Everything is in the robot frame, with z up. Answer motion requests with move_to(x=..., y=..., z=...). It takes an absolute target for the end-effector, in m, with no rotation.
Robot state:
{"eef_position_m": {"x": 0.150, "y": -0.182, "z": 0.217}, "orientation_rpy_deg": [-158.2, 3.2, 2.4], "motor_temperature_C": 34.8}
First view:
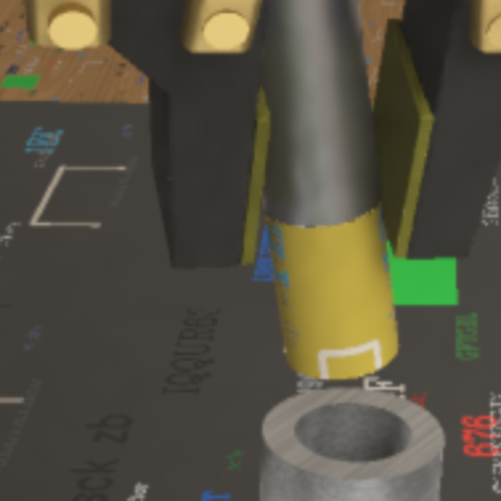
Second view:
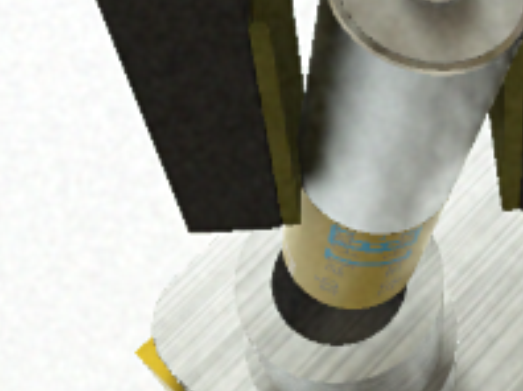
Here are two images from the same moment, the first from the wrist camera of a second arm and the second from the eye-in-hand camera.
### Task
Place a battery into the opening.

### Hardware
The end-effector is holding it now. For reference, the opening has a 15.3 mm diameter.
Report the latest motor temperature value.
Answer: 34.8 C
